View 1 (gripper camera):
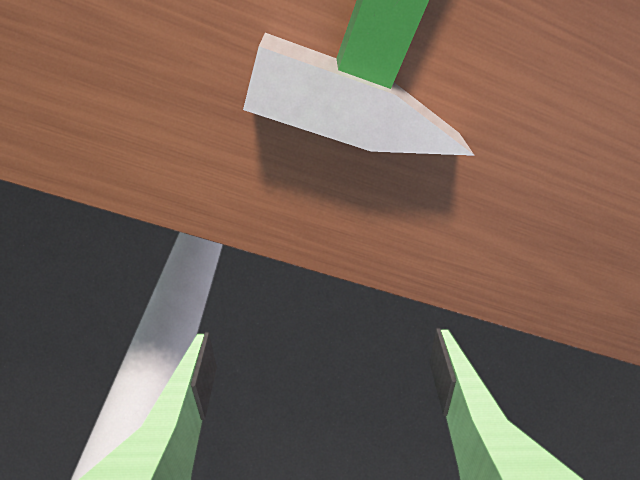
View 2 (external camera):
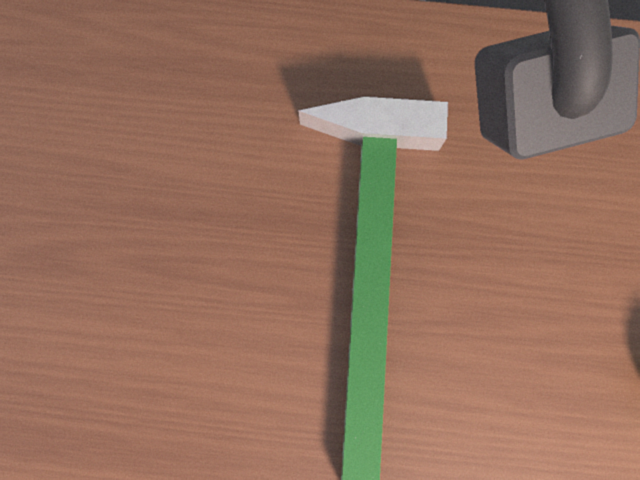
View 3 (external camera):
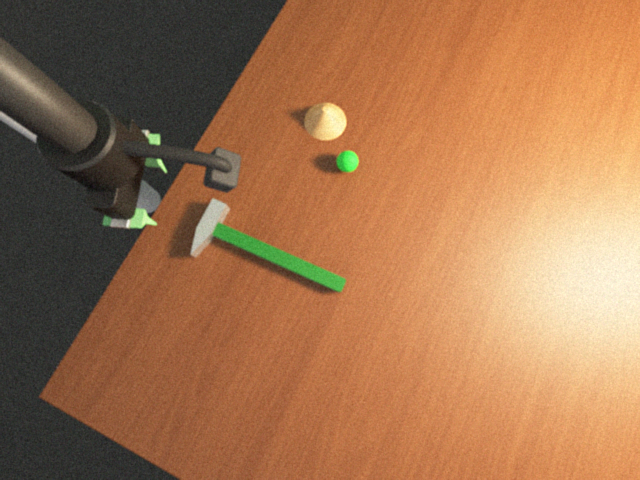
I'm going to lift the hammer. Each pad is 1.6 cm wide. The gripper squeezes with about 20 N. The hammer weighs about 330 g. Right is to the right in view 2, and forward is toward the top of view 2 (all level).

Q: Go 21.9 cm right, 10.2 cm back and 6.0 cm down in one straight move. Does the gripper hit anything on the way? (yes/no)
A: no
